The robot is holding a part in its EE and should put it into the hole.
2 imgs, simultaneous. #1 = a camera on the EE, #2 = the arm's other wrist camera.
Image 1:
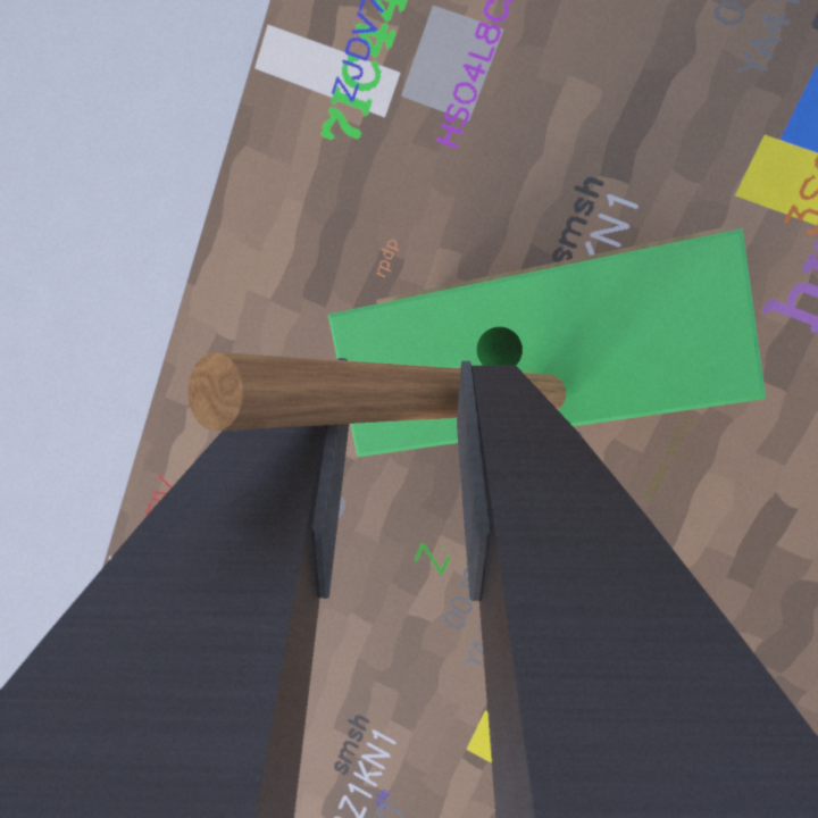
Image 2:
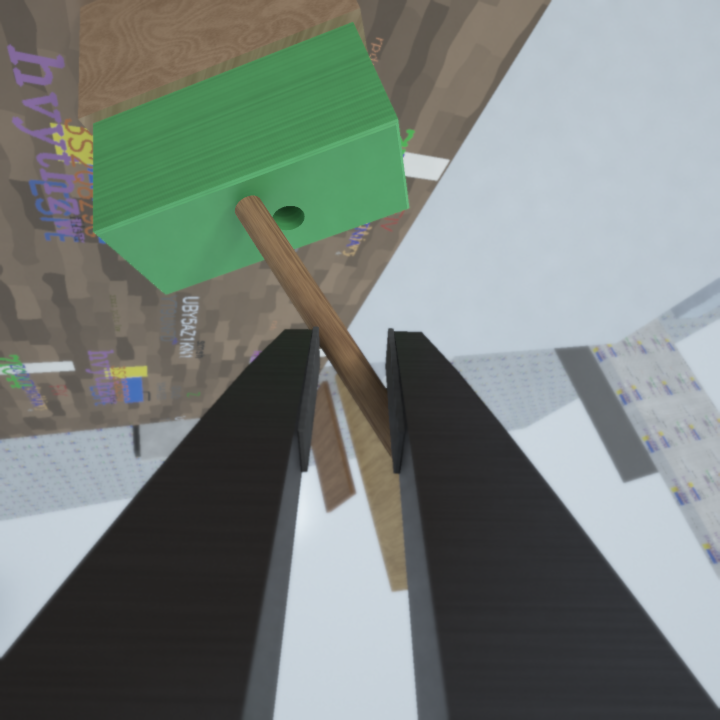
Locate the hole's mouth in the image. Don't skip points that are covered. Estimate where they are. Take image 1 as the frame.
(499, 349)
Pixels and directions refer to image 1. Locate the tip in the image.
(547, 393)
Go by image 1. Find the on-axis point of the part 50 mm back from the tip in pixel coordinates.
(388, 392)
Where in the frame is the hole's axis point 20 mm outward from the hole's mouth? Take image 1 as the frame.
(480, 361)
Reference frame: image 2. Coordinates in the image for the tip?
(248, 207)
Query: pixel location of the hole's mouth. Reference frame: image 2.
(288, 218)
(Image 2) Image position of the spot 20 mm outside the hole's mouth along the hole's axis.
(304, 280)
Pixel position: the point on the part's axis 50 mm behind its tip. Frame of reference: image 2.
(361, 380)
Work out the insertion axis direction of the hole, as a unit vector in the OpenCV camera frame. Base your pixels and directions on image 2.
[-0.26, -0.87, 0.42]
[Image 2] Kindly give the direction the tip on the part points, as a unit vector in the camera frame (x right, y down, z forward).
[-0.53, -0.81, 0.25]
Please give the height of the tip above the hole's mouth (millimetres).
1.3 mm
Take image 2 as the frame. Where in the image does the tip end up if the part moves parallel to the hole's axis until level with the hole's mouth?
(247, 203)
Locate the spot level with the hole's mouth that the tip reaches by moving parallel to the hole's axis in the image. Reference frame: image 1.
(548, 392)
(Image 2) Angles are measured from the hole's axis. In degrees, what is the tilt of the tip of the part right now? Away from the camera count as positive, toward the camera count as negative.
-8°
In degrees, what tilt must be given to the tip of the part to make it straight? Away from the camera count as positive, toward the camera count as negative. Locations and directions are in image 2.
+8°
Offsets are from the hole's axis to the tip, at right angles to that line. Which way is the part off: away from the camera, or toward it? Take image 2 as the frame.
toward
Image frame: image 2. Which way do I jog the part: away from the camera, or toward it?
away
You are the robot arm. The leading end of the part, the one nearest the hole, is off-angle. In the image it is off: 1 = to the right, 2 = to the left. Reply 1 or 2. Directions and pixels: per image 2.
2
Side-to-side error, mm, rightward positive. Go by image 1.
8.9 mm
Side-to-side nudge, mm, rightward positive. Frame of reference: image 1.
-8.9 mm
